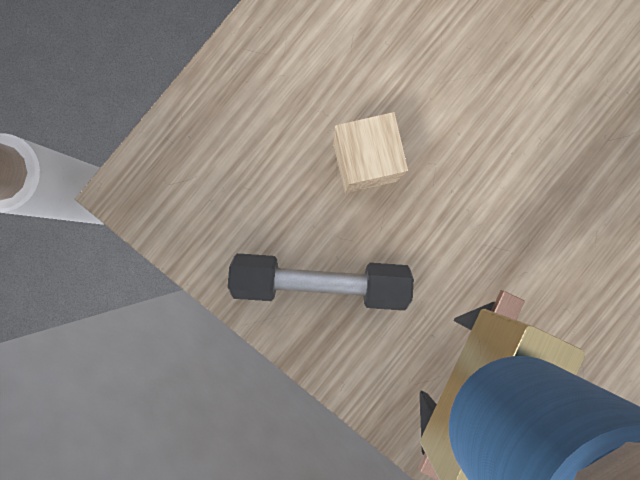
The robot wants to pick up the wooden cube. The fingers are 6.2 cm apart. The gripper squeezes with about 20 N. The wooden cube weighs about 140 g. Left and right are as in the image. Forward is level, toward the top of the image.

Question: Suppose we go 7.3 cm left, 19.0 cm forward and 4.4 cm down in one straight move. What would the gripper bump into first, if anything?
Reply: Nothing
